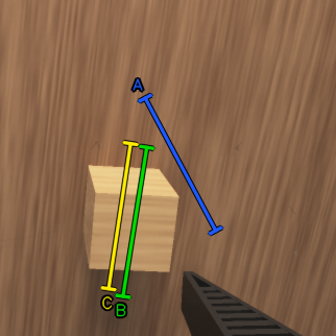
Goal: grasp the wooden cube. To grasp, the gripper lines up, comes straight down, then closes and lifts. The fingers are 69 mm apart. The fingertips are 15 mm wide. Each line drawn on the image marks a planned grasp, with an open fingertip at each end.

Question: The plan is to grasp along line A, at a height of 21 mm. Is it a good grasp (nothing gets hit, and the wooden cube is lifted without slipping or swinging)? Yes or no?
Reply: No
